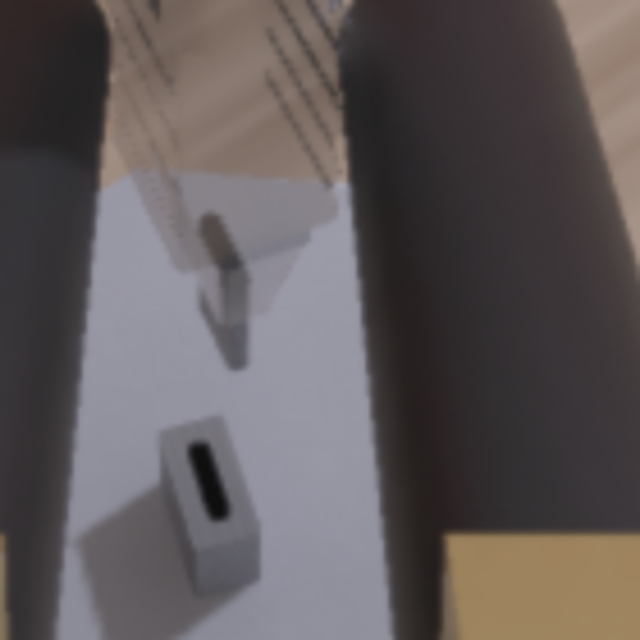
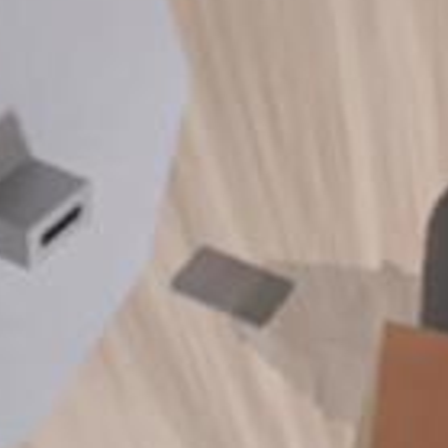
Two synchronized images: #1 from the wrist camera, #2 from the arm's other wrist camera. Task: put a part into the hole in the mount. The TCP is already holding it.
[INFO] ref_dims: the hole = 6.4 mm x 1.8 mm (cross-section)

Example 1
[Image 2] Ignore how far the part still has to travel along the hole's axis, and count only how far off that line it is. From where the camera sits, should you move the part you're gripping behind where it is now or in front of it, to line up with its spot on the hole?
In front

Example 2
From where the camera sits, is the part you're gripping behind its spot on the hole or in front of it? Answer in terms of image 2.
Behind

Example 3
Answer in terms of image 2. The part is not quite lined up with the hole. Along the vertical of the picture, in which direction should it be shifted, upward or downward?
Downward

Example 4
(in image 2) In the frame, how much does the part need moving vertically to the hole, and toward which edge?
1.0 mm, toward the bottom edge

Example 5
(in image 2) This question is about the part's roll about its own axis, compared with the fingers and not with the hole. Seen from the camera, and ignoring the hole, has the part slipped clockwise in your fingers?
No

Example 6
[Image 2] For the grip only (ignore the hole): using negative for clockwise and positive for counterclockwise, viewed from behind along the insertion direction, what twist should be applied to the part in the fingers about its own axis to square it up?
-23°

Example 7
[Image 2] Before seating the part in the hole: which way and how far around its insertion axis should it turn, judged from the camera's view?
clockwise 6°
